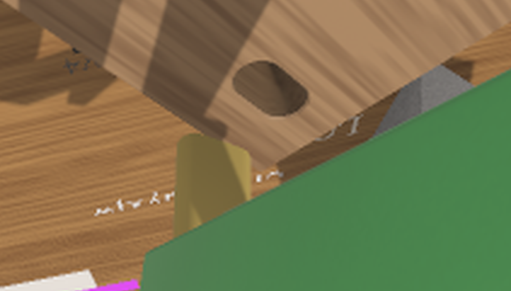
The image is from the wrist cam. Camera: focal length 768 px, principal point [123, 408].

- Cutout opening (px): [270, 91]
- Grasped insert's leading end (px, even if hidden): [213, 149]
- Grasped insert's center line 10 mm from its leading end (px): [212, 191]
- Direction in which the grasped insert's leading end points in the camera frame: [0.06, -0.91, 0.40]
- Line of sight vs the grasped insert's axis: 48°
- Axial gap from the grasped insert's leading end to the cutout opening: 6.8 mm
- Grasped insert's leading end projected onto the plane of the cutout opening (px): [211, 121]
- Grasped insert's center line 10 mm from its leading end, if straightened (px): [217, 193]

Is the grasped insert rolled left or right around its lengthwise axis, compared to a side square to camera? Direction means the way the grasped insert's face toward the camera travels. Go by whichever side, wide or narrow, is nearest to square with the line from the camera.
Right

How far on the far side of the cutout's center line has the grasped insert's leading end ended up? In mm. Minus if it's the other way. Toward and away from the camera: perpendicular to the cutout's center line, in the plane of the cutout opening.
5.1

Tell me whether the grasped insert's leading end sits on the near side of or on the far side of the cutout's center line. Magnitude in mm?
Far side, 5.1 mm

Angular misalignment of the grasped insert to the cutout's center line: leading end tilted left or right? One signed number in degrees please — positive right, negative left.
4

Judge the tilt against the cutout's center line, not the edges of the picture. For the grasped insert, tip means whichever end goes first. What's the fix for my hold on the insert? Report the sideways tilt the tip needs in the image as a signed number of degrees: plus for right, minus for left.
-4°

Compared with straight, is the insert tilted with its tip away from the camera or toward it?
It's tilted with its tip away from the camera.

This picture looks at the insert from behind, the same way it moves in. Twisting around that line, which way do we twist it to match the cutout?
Clockwise.

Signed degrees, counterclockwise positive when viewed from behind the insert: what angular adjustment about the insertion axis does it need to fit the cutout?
-21
